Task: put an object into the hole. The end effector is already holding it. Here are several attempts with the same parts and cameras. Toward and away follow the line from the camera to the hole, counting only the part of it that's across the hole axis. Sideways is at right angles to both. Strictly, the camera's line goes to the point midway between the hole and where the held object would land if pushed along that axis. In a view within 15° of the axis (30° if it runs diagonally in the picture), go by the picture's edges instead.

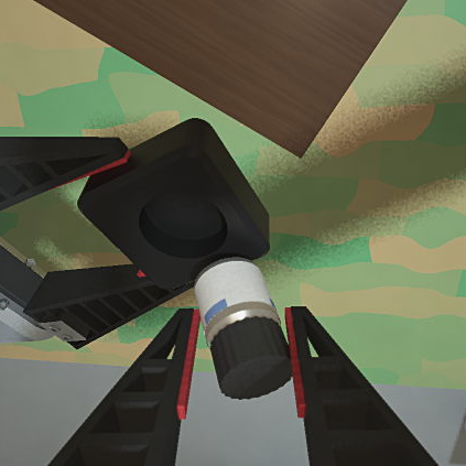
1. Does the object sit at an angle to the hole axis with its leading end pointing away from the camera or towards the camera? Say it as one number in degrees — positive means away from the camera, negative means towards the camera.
+4
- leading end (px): (226, 277)
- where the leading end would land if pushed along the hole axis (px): (227, 267)

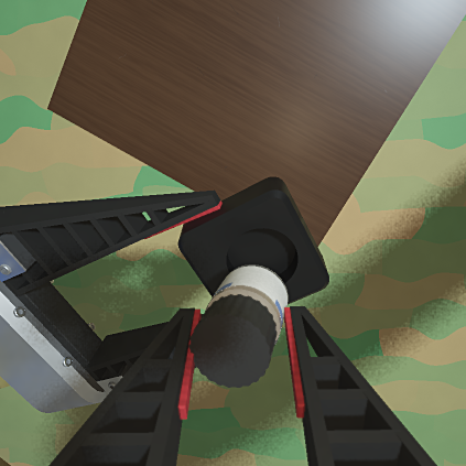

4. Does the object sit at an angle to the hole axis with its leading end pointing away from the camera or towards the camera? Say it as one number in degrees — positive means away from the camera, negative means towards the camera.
+11
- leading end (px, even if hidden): (255, 294)
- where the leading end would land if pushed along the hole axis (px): (254, 260)

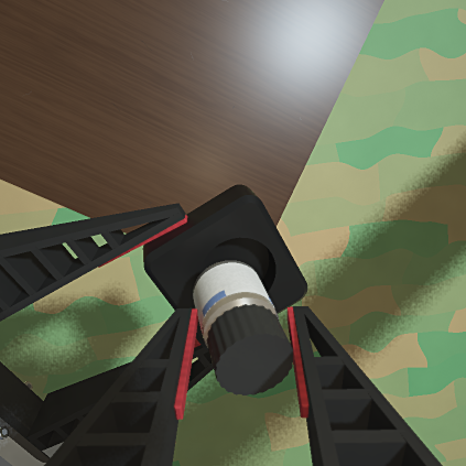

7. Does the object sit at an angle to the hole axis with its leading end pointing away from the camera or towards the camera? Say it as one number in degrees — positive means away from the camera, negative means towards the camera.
-7
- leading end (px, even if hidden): (225, 286)
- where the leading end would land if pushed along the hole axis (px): (221, 277)

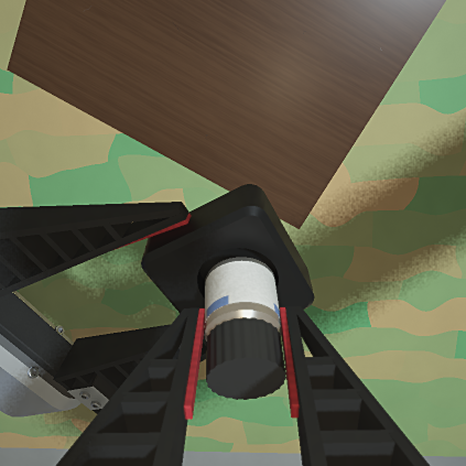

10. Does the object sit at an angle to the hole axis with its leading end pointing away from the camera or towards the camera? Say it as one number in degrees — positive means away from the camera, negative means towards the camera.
-8
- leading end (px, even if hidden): (239, 277)
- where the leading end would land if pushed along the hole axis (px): (239, 274)

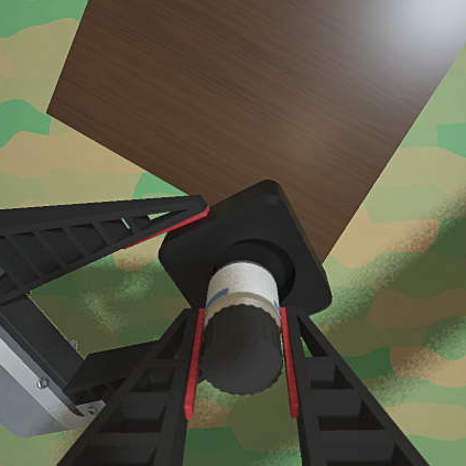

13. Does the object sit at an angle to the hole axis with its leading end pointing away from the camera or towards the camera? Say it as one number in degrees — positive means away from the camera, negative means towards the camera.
-1
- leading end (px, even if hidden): (242, 286)
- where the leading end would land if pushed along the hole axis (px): (242, 285)

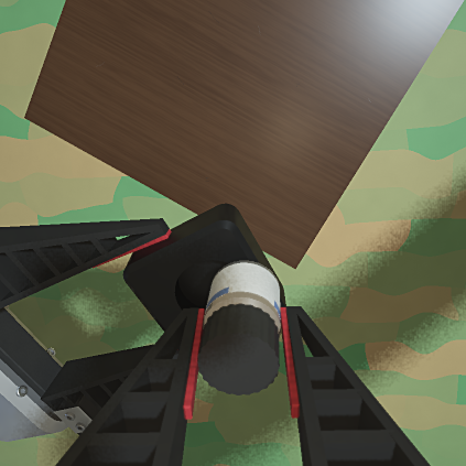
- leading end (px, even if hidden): (245, 286)
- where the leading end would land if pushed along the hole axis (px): (245, 276)

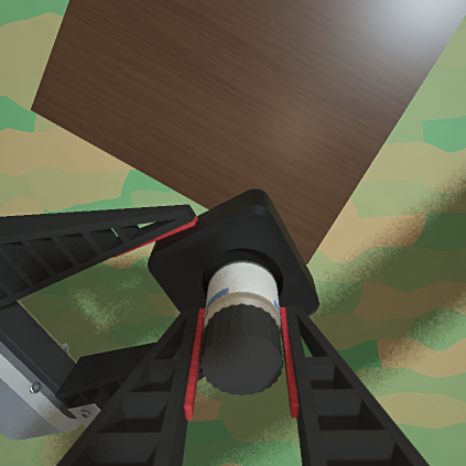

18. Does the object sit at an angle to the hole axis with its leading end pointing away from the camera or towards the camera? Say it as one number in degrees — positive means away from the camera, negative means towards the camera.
0
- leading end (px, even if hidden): (242, 286)
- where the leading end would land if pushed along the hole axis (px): (242, 283)

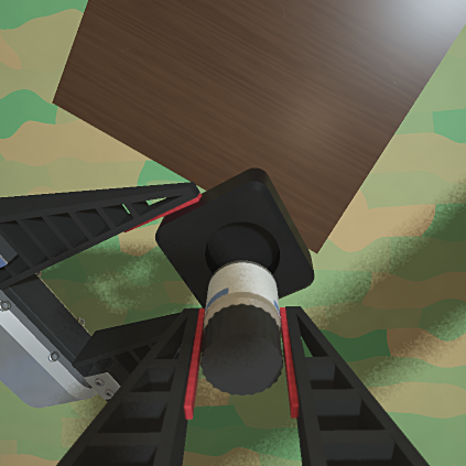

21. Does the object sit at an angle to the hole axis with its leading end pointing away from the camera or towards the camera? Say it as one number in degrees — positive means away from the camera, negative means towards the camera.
+1
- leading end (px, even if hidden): (242, 286)
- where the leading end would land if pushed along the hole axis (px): (244, 262)
